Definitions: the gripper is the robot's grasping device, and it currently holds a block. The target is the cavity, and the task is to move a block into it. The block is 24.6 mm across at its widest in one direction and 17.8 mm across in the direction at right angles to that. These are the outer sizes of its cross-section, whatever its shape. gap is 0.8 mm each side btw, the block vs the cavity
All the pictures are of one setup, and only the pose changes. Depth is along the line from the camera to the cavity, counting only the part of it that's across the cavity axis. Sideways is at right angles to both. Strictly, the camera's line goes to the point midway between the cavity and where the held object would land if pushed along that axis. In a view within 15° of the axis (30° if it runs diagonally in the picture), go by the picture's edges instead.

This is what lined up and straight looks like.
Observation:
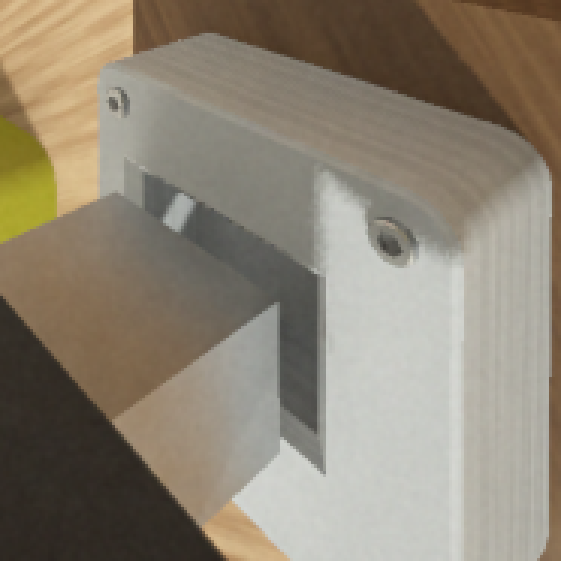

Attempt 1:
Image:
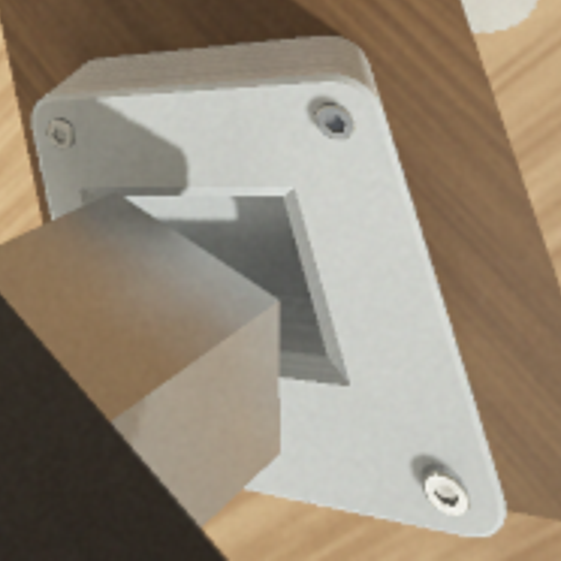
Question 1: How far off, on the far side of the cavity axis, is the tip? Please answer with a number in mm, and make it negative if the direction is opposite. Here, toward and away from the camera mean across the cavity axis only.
0.1
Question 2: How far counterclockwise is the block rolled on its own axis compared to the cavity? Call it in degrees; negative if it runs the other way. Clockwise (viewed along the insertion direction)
-16.7

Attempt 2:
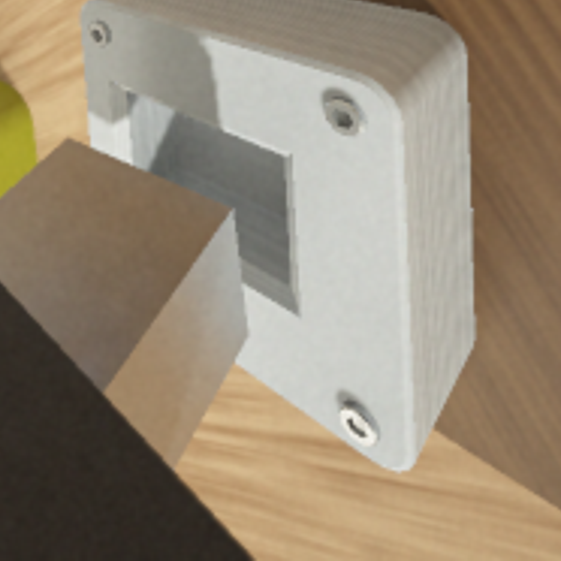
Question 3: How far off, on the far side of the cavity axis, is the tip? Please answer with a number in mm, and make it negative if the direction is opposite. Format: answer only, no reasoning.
-2.3
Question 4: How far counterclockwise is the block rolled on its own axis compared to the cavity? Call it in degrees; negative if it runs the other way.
0.2

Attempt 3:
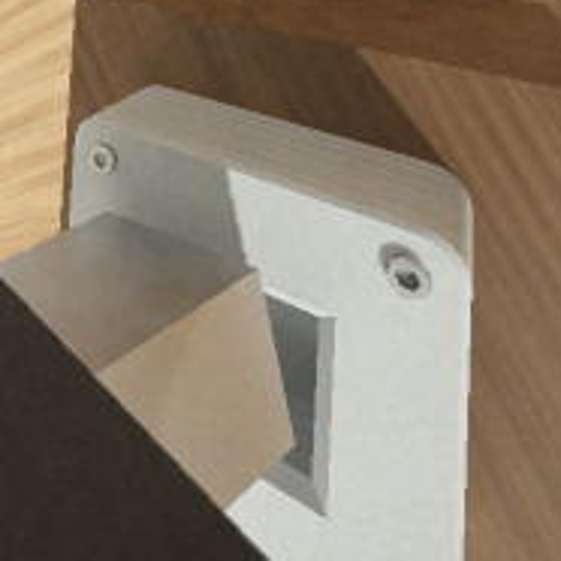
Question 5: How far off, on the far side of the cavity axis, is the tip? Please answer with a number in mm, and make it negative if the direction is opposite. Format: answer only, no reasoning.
-6.5
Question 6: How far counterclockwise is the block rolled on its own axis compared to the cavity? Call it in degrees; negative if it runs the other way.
14.0

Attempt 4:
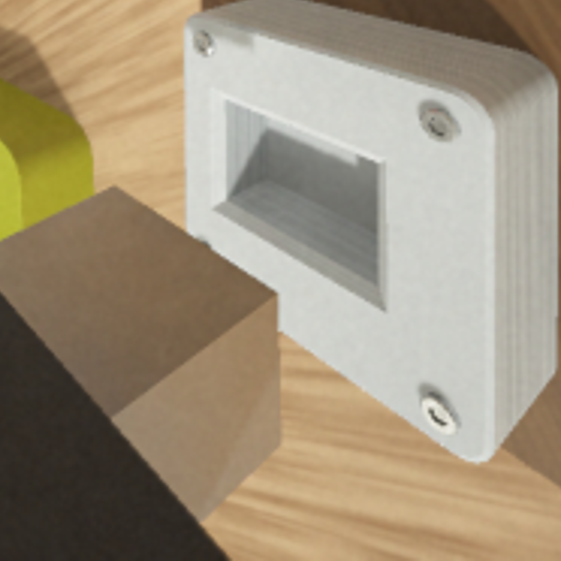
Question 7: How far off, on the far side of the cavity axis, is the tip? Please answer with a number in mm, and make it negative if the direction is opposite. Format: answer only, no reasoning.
-5.5
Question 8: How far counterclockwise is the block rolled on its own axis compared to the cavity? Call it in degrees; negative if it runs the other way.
-0.2

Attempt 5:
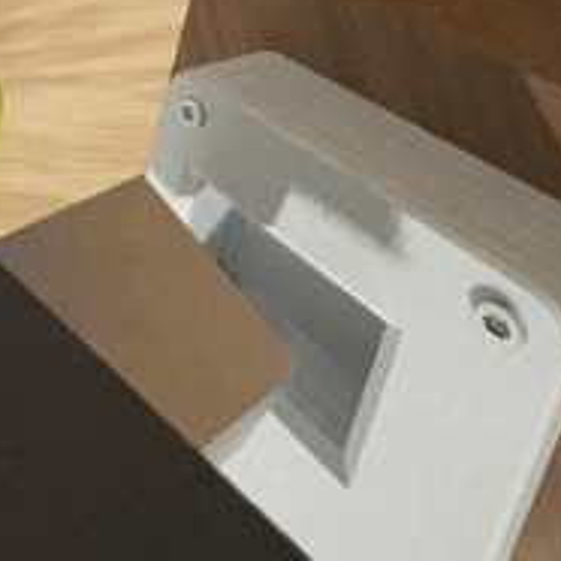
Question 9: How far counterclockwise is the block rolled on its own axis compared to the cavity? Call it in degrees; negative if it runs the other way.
-12.8
